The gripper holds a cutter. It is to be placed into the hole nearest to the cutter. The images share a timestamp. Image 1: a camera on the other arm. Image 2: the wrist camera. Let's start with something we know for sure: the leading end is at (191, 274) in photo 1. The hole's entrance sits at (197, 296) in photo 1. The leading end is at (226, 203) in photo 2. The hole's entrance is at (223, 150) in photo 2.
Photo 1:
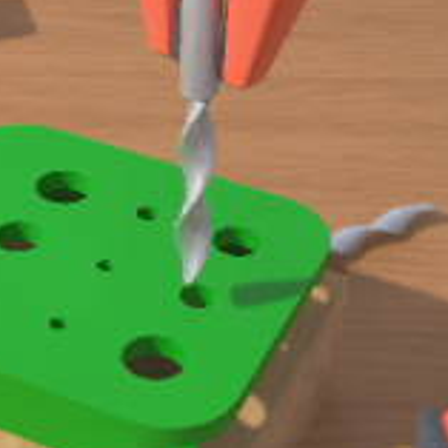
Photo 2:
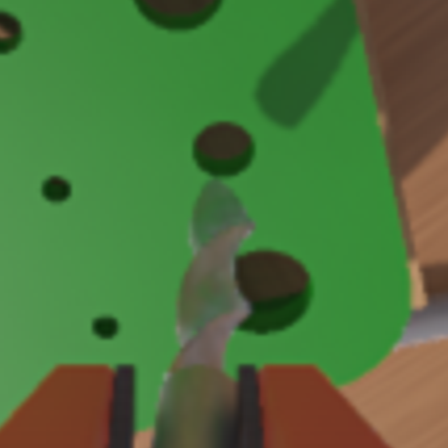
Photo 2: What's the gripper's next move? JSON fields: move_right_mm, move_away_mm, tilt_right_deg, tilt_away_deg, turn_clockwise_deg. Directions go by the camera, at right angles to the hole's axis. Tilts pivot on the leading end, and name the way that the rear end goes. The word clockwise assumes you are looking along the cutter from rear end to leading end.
{"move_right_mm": 0.1, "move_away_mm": -3.1, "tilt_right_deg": 5, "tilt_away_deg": 4, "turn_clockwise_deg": 0}
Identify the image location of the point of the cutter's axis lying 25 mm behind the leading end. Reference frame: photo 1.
(196, 162)
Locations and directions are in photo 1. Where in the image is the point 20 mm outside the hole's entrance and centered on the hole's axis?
(205, 216)
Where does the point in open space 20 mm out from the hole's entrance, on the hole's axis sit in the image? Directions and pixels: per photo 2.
(228, 234)
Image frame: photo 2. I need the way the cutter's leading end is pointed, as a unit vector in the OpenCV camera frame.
[0.08, -0.46, 0.88]
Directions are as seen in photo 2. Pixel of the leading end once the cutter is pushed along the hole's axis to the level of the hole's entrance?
(224, 172)
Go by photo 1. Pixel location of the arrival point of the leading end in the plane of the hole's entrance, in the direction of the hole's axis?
(188, 303)
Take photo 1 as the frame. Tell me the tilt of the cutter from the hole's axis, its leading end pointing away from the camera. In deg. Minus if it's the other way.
-5
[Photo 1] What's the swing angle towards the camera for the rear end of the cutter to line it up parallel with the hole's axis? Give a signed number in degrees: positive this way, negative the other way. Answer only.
5
